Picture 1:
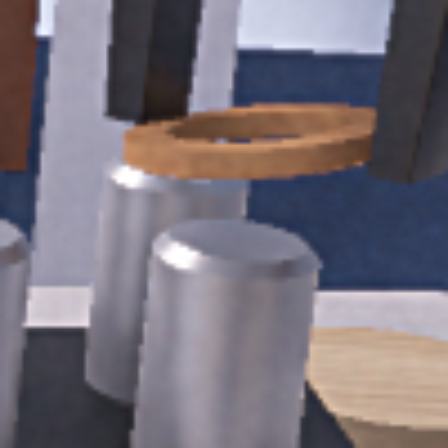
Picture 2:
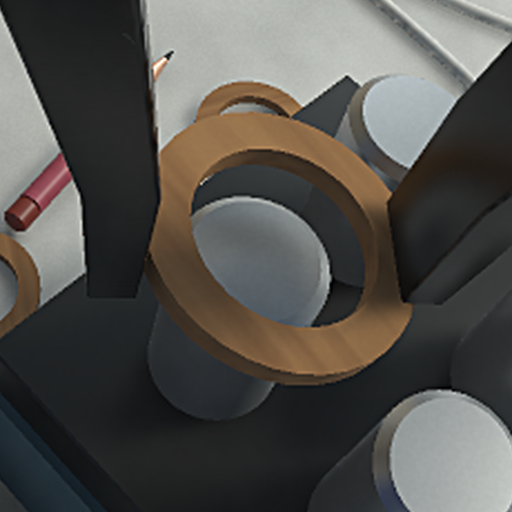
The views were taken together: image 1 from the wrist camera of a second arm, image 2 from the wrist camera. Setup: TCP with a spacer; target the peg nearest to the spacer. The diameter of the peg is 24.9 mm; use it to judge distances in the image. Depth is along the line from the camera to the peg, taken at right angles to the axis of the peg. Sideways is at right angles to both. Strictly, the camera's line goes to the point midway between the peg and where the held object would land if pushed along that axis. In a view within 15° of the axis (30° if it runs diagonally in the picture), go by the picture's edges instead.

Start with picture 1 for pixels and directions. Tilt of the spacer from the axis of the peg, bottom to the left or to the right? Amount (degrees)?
Right, 10°

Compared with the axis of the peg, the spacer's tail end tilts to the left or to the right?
Left

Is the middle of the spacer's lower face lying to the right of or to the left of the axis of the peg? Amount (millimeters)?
Right, 2.0 mm

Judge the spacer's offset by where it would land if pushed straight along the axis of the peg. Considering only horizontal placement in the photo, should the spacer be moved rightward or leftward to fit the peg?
It should be moved leftward.

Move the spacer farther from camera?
No
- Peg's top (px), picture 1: (237, 239)
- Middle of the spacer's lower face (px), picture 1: (260, 153)
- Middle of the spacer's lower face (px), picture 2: (276, 248)
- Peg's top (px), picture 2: (254, 259)
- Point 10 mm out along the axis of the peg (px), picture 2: (268, 226)
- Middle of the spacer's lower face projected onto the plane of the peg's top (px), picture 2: (258, 288)
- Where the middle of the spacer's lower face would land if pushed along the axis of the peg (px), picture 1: (251, 233)
